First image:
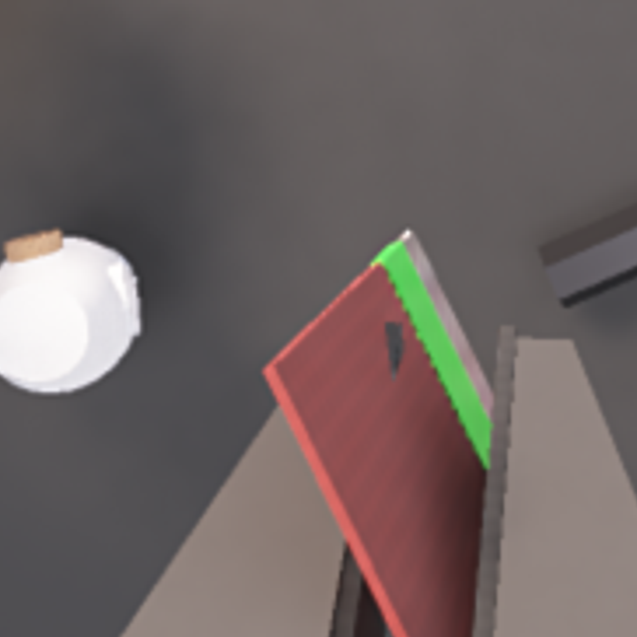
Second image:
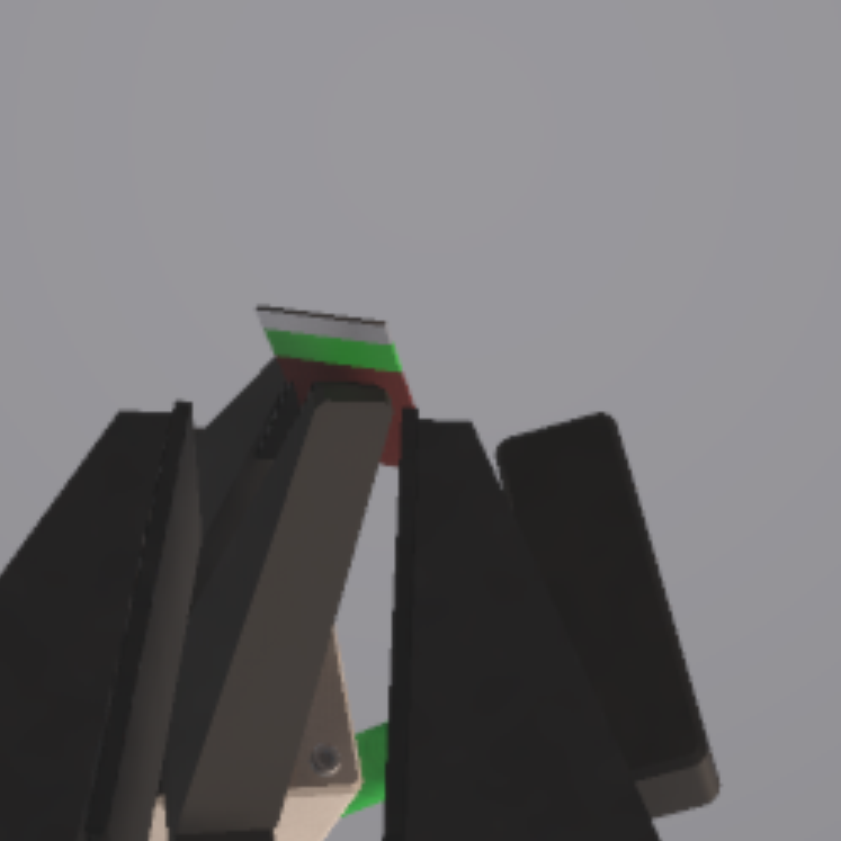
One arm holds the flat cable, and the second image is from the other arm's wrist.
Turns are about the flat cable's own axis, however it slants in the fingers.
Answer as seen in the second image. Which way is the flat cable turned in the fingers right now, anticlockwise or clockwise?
clockwise
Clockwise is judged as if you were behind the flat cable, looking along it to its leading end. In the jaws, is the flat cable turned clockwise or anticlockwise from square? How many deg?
28° anticlockwise
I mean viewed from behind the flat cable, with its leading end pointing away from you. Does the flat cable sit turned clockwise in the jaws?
no
